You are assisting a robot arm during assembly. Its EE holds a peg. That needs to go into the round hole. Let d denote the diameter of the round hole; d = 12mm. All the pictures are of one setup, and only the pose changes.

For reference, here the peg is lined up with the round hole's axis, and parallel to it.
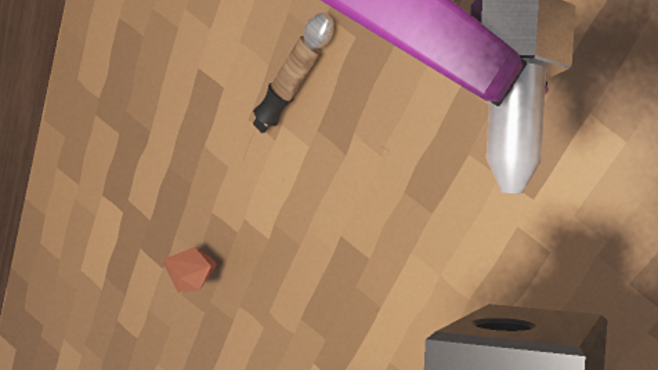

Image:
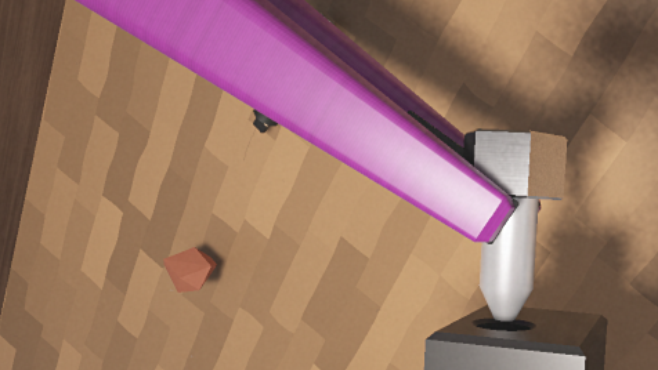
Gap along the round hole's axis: 1.1 mm

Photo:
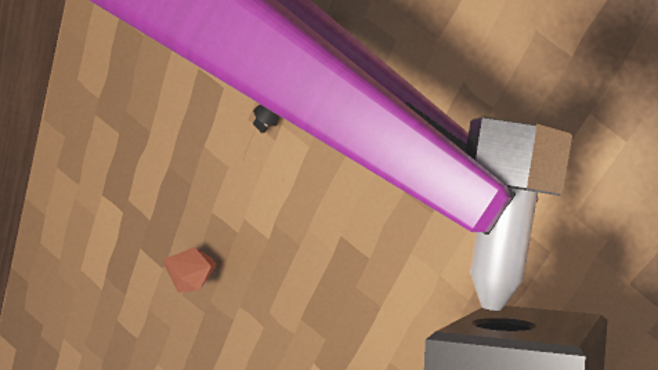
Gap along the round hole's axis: 3.2 mm

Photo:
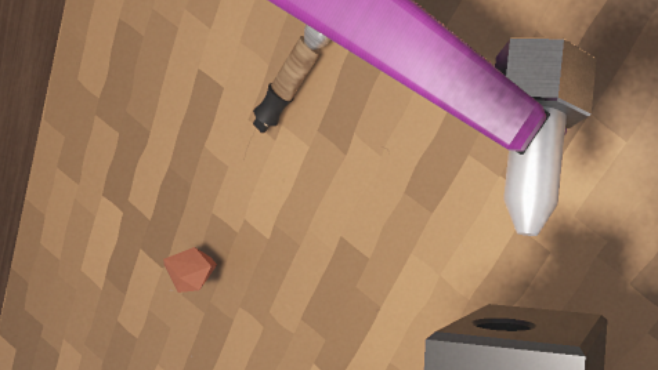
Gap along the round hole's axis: 19.2 mm

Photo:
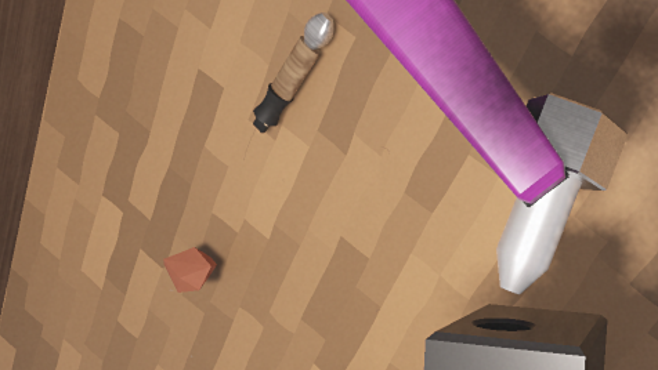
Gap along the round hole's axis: 7.8 mm

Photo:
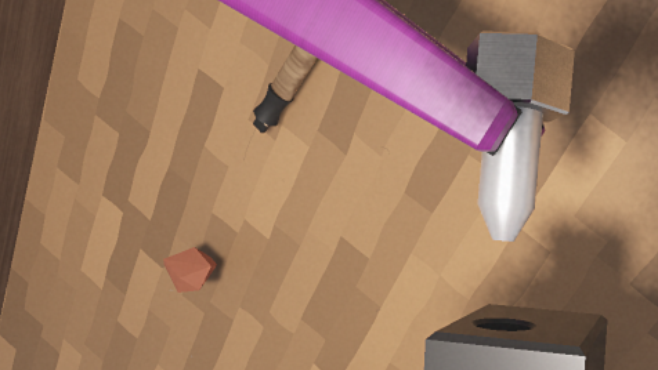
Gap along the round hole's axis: 18.0 mm

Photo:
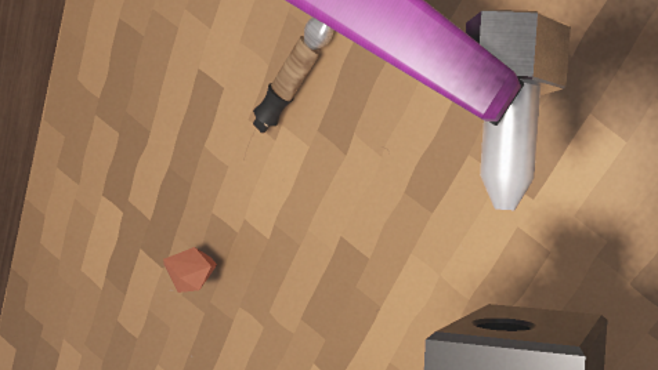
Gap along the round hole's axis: 24.0 mm

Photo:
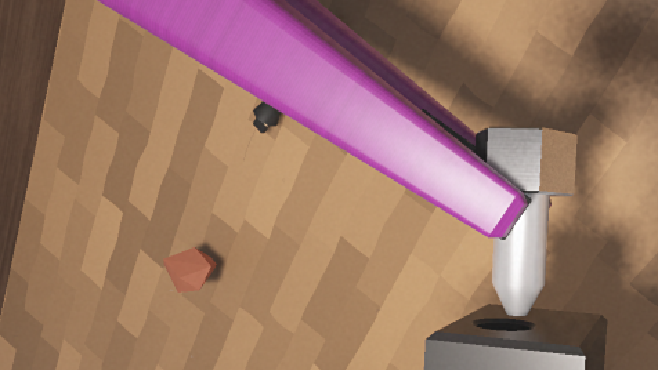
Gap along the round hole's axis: 1.9 mm
